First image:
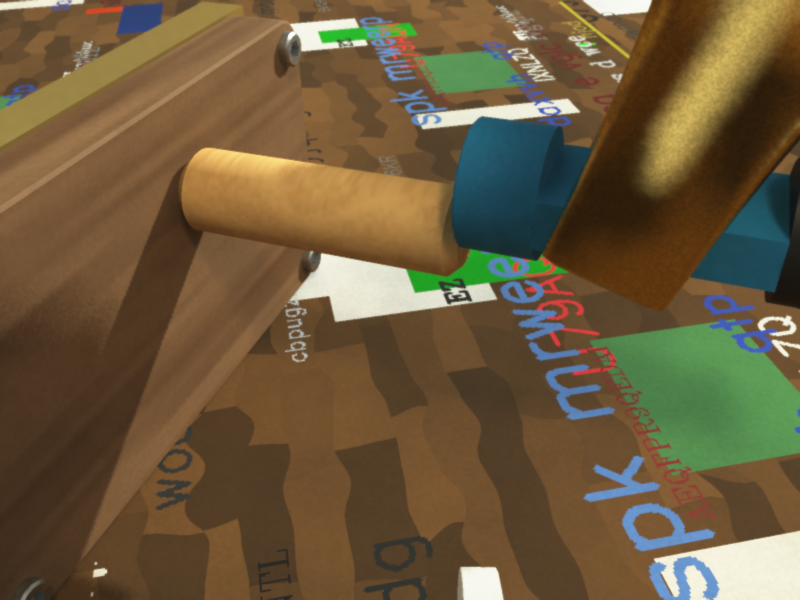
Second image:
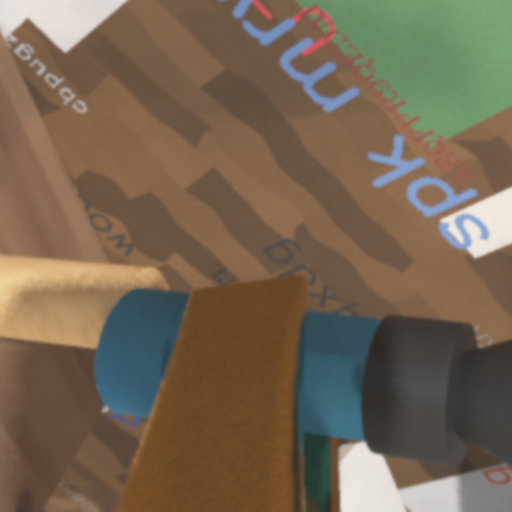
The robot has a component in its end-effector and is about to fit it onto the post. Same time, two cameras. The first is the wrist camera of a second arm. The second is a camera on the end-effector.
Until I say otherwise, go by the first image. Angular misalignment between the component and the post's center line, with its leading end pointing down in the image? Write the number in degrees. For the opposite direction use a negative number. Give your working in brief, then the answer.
Leading end at [471, 182]
30 mm back along its center line: [679, 214]
If it were straight, that would be at [679, 213]
The difference has a component of 1.2 px down in the image
At about 7.29 px/mm, that's 1.2 / 7.29 = 0.2 mm
Its back end leans asin(0.2 / 30) = 0° that way
Answer: 0

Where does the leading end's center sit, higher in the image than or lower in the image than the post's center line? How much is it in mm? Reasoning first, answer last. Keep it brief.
Leading end at [471, 182], post at [467, 233]
Gap along the axis ≈ 0.3 mm
Pushed straight on, it lands at [469, 182]
Its miss has a component of 51.3 px up in the image
Scale that way ≈ 6.58 px/mm
Offset = 51.3 / 6.58 = 7.8 mm
Answer: Higher, 7.8 mm

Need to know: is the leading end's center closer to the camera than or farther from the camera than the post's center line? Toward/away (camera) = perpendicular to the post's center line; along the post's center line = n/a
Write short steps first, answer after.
The first image: leading end at [471, 182], post at [467, 233]
The second image: leading end at [131, 349], post at [155, 311]
Let g be the gap along the axis, d the offset away from the first image's camera, and s the offset downward in the first image
s ≈ -7.8 mm
In the first image it looks -0.7 mm out along the axis: 0.97 g + 0.23 d + 0.01 s = -0.7
In the second image it looks 6.4 mm across the axis (down is positive): -0.94 d - 0.34 s = 6.4
Solving: g = 0.3 mm, d = -4.0 mm
Answer: Closer
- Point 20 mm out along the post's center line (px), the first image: [596, 255]
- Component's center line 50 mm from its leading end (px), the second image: [428, 388]
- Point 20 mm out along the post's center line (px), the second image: [262, 322]
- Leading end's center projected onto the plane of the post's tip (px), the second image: [129, 349]
